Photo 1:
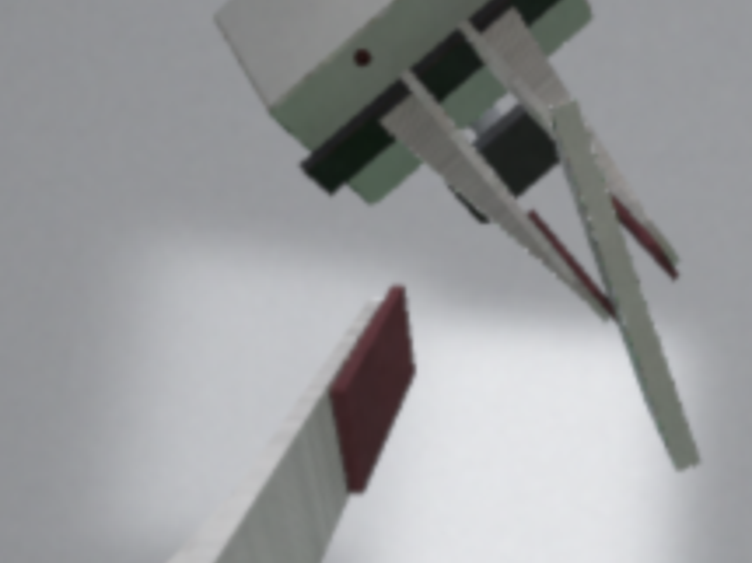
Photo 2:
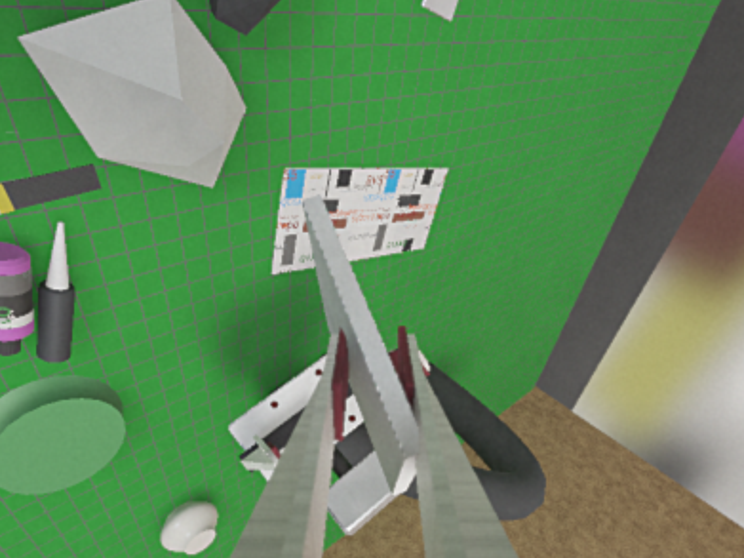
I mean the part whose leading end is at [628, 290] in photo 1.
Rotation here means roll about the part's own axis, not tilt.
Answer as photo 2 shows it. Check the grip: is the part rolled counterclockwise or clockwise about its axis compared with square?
counterclockwise
